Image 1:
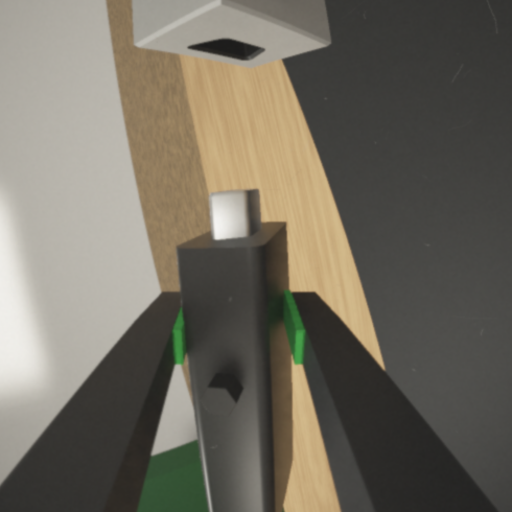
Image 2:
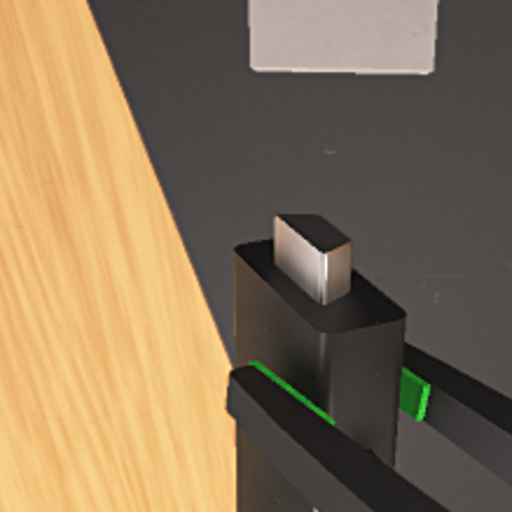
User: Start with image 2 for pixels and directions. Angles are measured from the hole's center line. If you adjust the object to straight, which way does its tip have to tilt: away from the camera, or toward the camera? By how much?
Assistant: Toward the camera, 2 degrees

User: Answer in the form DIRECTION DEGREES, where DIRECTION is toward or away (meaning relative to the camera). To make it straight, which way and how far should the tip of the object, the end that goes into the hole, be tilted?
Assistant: toward 2

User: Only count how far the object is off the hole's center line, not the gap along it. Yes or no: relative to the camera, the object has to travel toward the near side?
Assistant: No

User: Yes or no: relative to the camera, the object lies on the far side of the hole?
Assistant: No

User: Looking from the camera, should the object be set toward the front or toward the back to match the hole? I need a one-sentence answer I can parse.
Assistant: It should be set toward the back.
